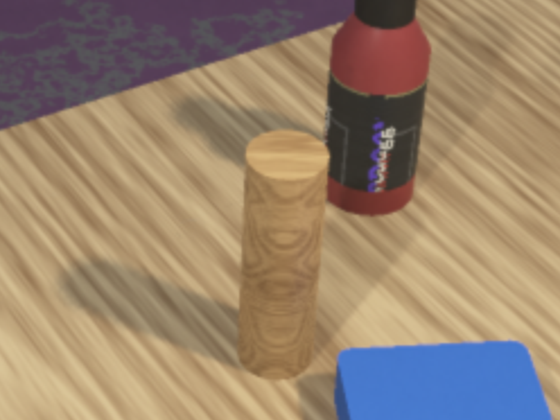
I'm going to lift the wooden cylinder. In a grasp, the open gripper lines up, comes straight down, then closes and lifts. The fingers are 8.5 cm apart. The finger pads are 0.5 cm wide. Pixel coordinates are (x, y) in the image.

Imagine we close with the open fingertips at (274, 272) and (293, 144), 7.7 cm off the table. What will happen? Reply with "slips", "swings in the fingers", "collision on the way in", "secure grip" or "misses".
secure grip
